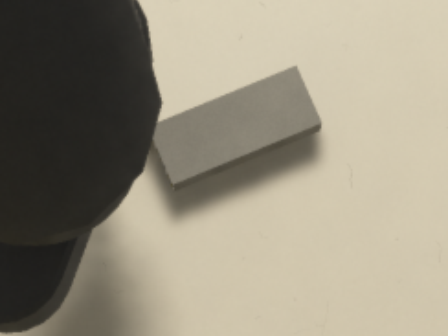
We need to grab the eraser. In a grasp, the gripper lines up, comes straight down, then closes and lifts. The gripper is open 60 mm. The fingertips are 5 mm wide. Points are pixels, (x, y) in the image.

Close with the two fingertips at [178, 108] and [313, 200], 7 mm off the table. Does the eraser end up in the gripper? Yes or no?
Yes
